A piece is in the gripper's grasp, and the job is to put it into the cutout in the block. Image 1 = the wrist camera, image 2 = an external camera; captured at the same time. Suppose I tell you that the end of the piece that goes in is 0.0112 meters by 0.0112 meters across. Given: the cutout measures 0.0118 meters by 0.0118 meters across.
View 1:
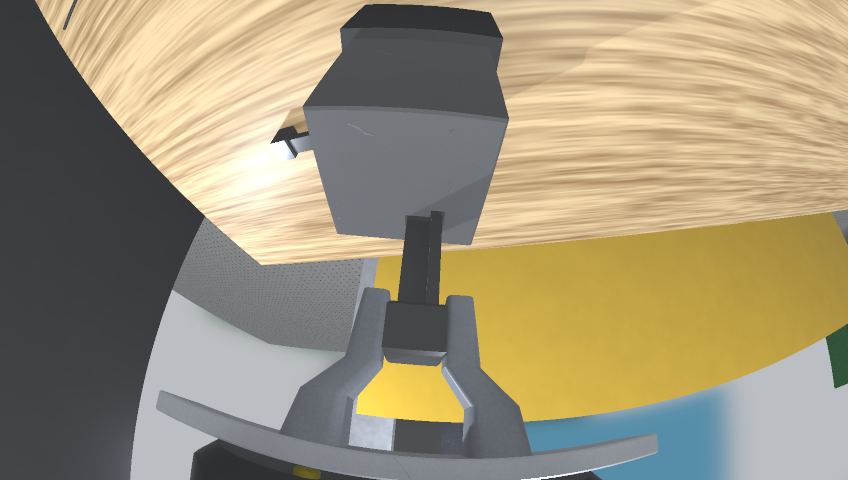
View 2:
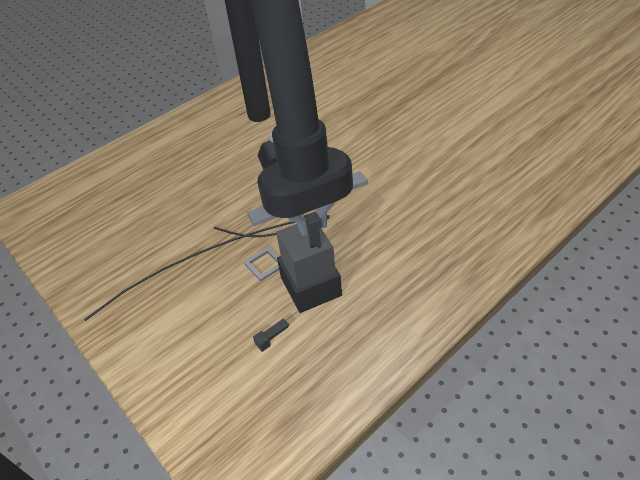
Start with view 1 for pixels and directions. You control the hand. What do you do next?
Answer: It's lined up and straight, so push it straight in.
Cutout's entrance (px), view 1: [424, 222]
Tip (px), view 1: [423, 224]
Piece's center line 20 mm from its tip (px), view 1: [419, 279]
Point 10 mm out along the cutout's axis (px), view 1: [421, 247]
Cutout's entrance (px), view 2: [314, 244]
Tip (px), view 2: [314, 244]
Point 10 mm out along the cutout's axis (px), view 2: [314, 239]
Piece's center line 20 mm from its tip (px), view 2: [313, 232]
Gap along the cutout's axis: 1 mm
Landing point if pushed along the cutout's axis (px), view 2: [314, 244]
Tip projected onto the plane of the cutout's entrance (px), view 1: [424, 222]
